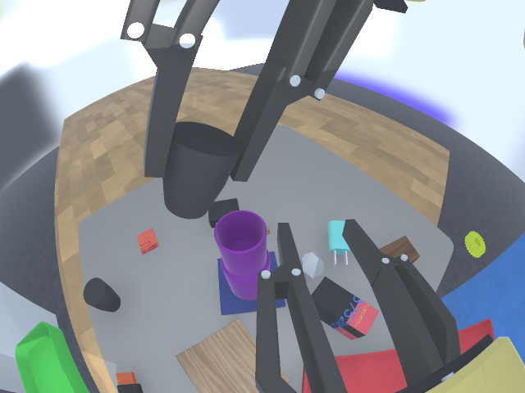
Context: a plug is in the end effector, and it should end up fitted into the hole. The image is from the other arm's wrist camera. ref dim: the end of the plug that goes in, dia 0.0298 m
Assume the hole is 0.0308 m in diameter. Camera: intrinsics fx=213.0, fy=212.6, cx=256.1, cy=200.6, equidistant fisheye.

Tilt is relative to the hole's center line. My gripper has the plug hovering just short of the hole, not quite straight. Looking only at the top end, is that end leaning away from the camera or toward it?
Away from the camera.
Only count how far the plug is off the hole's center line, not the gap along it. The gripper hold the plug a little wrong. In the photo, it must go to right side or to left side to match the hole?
Right side
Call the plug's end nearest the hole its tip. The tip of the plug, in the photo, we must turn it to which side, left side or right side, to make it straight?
right
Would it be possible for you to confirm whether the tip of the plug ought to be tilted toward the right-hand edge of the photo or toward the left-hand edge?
It ought to be tilted toward the right-hand edge.
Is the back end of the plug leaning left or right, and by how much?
Right, 27°
